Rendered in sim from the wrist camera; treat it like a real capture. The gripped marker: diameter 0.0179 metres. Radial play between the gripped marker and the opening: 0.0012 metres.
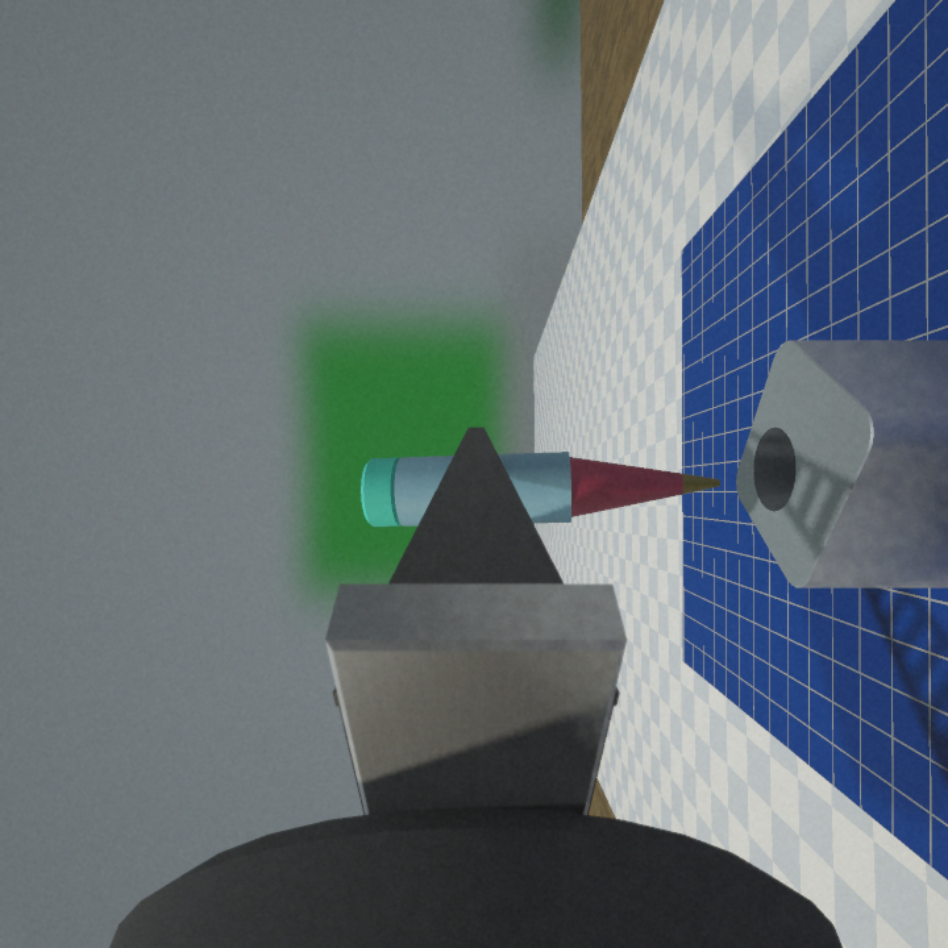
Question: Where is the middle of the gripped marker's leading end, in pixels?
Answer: x=719, y=482
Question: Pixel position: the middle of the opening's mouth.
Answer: x=773, y=469
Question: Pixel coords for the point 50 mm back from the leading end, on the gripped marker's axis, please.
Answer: x=514, y=488
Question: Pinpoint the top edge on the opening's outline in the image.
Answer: x=773, y=427
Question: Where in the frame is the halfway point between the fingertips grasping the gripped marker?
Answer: x=476, y=475
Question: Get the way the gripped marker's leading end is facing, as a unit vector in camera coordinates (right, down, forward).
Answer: [0.99, -0.03, -0.12]
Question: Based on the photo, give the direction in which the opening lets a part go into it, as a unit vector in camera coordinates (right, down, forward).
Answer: [1.00, 0.00, 0.00]
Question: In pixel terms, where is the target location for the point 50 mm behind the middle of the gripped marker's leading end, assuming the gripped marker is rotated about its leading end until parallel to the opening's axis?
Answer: x=514, y=482
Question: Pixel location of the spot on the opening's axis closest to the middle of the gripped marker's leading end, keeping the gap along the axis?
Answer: x=721, y=469
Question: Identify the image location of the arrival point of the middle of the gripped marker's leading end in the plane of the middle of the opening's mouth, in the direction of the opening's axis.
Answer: x=770, y=482
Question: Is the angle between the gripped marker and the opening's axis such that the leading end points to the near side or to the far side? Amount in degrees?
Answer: near side, 6.8 deg
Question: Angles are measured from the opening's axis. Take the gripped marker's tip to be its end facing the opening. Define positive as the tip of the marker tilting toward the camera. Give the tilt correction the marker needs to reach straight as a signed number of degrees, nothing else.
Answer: -6.8
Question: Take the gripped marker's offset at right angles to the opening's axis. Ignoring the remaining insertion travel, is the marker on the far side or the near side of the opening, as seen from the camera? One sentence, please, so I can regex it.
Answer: It is on the far side.
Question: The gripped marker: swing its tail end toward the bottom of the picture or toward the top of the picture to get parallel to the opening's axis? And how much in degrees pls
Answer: up, 1.7 deg
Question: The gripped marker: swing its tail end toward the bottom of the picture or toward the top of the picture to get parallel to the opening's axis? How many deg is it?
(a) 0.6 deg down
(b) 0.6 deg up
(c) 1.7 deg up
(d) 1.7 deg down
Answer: c
